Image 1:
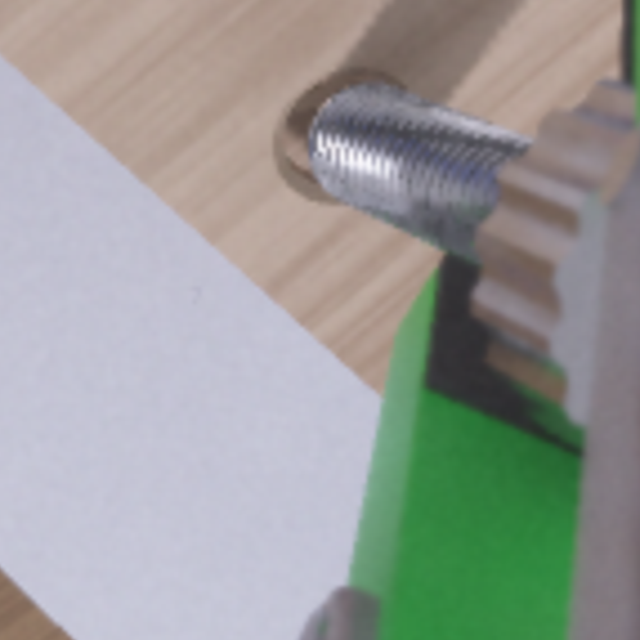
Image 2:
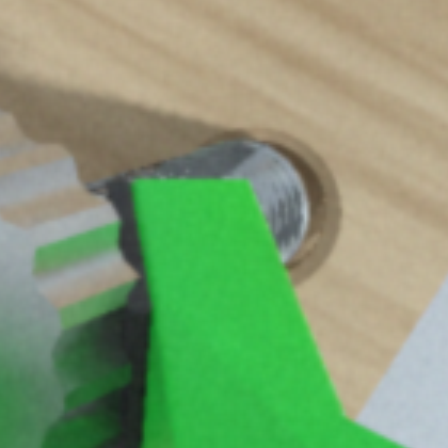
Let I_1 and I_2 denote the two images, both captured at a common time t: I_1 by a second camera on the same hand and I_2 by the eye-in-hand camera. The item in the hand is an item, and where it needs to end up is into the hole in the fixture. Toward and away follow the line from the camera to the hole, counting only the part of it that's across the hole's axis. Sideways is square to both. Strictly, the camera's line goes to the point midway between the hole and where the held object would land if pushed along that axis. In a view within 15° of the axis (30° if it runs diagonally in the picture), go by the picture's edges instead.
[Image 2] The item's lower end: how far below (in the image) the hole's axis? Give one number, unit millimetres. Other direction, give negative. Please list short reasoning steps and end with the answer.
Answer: Tip at (244, 208), hole at (253, 213)
Gap along the axis ≈ 1.9 mm
Pushed straight in, it lands at (246, 204)
Its miss has a component of 8.1 px toward the top of the picture
Scale that way ≈ 11.56 px/mm
Offset = 8.1 / 11.56 = 0.7 mm
Answer: -0.7
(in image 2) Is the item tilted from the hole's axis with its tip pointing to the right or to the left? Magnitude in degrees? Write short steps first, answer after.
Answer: Tip at (244, 208)
30 mm back along its center line: (90, 265)
If it were straight, that would be at (221, 282)
The difference has a component of 133.1 px to the left
At about 13.81 px/mm, that's 133.1 / 13.81 = 9.6 mm
Its rear end leans asin(9.6 / 30) = 19° that way, so its tip points to the right
Answer: Right, 19°
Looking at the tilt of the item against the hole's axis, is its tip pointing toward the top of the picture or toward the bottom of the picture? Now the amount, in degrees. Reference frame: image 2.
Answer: Down, 1°
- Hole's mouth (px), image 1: (348, 137)
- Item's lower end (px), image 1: (362, 143)
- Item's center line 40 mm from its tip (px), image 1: (568, 229)
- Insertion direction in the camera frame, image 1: [-0.36, -0.49, 0.79]
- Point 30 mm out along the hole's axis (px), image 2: (231, 286)
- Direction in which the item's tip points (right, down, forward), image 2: [0.53, -0.19, 0.83]
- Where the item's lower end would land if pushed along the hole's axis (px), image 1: (357, 133)
